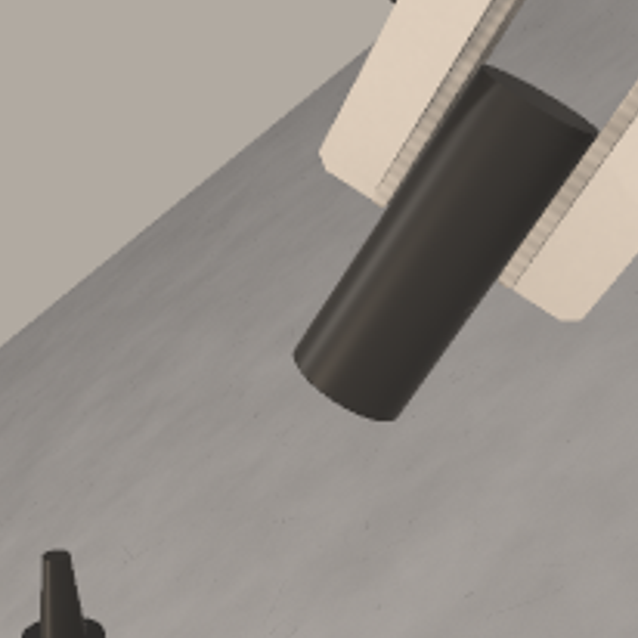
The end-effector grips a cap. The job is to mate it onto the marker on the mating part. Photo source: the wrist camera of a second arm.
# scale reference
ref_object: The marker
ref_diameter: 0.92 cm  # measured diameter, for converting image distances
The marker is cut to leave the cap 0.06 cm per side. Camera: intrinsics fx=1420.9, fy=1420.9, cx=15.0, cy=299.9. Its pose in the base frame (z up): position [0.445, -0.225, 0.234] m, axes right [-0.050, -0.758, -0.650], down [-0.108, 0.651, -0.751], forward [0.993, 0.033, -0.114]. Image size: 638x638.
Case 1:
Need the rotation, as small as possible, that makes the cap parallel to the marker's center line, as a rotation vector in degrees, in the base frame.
[-30, 14, 6]
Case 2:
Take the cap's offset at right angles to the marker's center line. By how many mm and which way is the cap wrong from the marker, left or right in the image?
30.0 mm right
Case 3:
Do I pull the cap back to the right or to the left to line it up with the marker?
left
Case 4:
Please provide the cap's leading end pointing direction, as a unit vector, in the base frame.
[0.34, 0.87, -0.36]
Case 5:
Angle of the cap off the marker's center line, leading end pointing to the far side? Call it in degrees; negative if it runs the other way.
+11
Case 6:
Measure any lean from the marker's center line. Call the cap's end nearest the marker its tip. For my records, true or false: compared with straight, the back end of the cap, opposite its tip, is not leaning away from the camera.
True
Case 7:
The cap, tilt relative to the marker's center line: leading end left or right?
left
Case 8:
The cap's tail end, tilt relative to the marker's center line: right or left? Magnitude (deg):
right, 32 deg
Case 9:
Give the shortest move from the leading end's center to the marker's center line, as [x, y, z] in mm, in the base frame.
[-14.2, 27.8, 17.7]
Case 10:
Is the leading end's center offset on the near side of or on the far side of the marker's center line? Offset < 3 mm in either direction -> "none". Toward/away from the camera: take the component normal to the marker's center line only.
far side
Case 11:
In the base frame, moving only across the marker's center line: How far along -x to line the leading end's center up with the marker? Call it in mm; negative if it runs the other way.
+14.2
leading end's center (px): (344, 384)
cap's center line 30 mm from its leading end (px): (508, 145)
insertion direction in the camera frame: [0.09, 0.97, 0.22]
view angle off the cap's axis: 70 deg
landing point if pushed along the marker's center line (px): (347, 471)
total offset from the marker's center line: 35.9 mm
